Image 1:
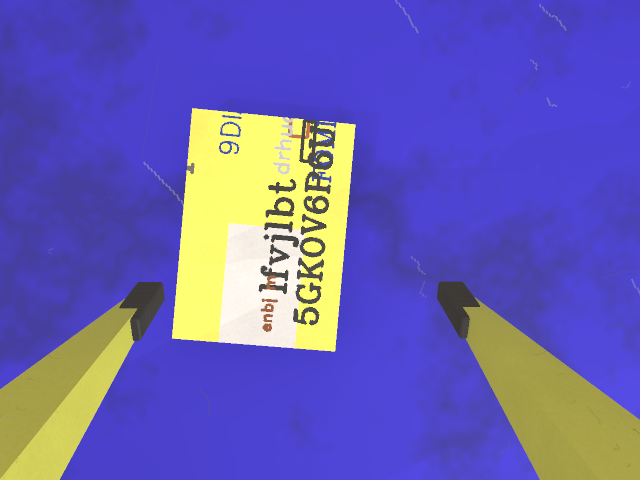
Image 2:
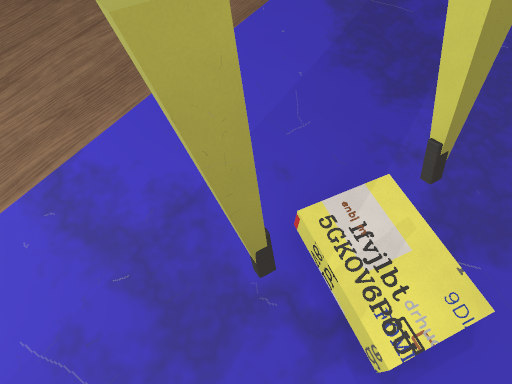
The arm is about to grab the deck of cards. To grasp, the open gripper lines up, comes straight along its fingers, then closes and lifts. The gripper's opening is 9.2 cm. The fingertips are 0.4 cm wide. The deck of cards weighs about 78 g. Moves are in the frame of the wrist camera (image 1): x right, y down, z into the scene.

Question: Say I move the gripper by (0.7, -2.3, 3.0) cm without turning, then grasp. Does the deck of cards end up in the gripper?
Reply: No

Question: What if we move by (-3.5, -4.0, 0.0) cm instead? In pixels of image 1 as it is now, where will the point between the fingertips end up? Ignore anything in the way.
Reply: (199, 173)

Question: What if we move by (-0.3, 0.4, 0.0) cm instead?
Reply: (292, 302)

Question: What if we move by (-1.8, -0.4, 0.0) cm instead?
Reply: (249, 280)

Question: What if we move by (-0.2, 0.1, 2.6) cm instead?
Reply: (299, 284)
